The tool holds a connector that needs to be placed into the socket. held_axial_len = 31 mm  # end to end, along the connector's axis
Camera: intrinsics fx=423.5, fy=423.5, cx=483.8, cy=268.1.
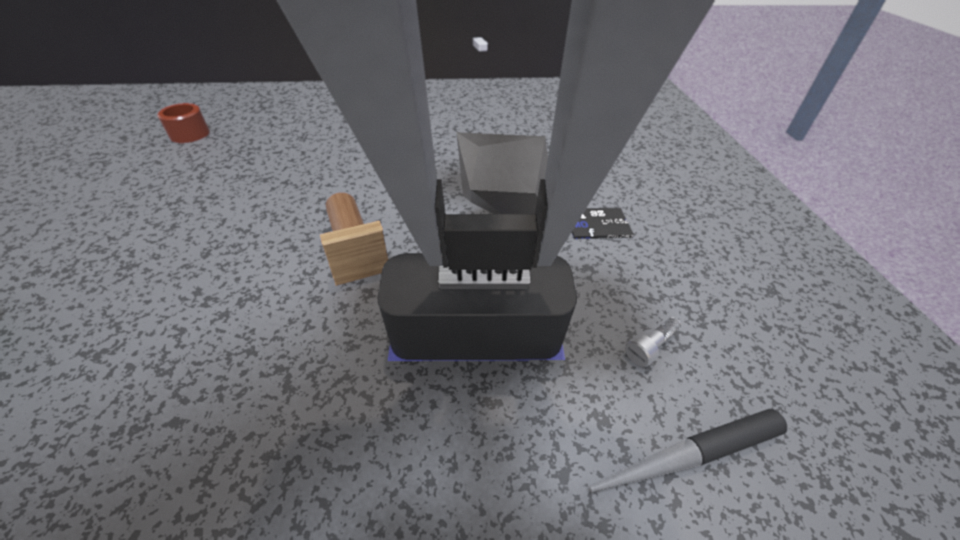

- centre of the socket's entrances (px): (484, 270)
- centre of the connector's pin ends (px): (489, 279)
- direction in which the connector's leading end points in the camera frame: [0.00, 0.55, 0.84]
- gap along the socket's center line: 2 mm
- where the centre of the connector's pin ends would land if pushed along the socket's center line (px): (489, 281)
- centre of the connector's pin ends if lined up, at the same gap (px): (484, 267)
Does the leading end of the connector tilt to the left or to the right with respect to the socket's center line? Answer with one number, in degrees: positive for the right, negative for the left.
1
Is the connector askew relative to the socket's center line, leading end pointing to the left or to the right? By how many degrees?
1 deg right
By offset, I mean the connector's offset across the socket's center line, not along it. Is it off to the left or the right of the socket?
right
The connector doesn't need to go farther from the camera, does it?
Yes, it does.
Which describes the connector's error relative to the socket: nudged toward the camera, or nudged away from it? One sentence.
It's nudged toward the camera.
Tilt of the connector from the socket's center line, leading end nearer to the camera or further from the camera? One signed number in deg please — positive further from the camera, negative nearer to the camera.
6
